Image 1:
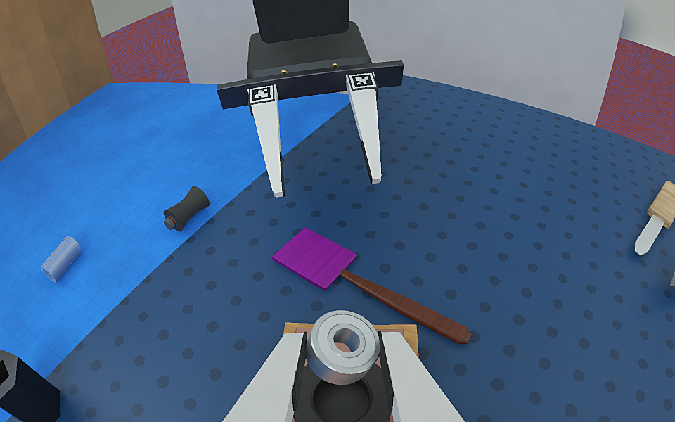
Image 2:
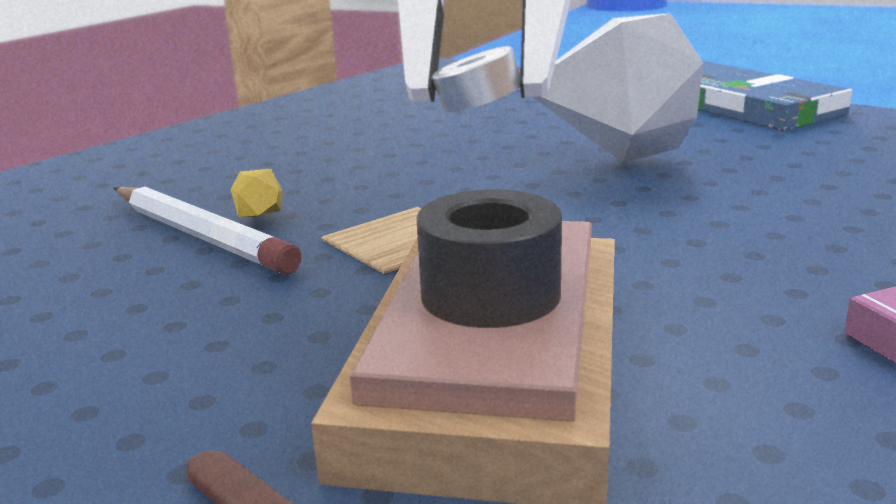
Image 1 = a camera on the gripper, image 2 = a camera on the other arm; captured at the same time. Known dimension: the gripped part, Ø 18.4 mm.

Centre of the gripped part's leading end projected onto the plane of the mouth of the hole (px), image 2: (486, 216)
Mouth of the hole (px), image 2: (488, 213)
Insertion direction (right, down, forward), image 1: [0.05, 0.75, 0.66]

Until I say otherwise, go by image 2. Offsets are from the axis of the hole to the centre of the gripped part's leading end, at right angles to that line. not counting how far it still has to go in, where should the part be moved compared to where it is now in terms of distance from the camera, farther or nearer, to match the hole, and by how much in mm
farther, 2 mm

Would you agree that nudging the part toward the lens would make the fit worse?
Yes
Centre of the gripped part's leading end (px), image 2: (483, 96)

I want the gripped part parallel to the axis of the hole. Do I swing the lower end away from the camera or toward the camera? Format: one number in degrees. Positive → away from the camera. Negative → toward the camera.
3
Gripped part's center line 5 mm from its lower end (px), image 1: (343, 345)
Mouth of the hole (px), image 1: (341, 396)
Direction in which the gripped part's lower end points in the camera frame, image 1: [-0.26, 0.71, 0.66]

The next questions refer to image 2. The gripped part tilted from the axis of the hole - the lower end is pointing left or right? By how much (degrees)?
Right, 17 deg
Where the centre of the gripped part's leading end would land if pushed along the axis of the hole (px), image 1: (342, 390)
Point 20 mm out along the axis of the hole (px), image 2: (486, 130)
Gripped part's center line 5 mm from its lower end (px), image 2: (475, 74)
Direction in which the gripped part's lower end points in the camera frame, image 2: [0.34, 0.89, 0.32]

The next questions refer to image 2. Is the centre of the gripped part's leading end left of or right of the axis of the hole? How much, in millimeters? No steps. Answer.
Left, 1 mm

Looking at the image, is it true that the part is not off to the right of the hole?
Yes
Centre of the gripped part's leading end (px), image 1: (338, 353)
